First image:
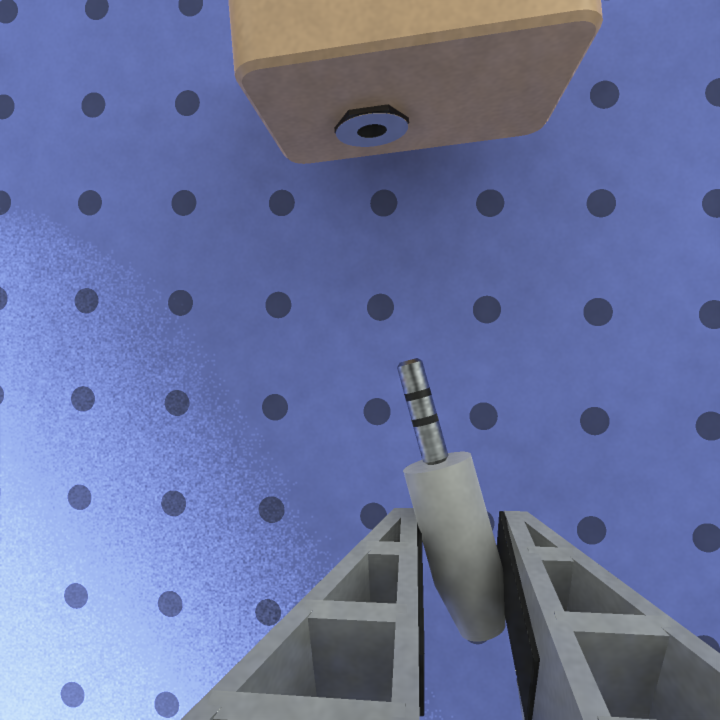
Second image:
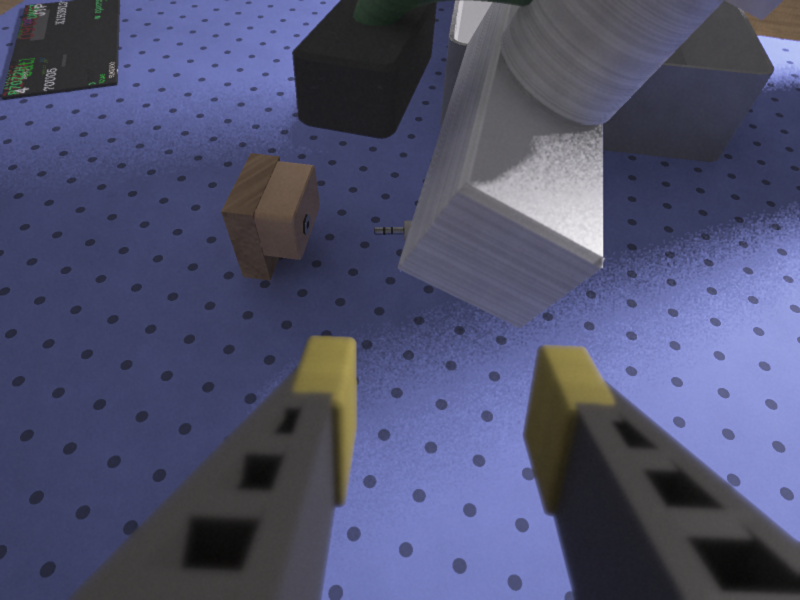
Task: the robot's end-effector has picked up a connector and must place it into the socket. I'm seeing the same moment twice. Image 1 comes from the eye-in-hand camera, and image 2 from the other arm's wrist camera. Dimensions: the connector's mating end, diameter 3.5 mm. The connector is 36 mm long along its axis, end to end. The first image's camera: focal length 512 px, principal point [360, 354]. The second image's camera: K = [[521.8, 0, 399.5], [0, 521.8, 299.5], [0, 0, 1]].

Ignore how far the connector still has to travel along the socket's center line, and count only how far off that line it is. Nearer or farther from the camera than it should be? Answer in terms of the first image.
farther
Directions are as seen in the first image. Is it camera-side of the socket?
No.
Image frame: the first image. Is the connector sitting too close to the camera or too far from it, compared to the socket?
Too far
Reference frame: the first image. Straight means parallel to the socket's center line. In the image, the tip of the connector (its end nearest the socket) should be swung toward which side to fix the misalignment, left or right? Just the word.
right
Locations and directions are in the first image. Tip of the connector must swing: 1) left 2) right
2
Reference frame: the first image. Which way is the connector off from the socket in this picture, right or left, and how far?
Right, 2.1 mm
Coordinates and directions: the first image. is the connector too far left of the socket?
no
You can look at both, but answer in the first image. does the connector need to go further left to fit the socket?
yes
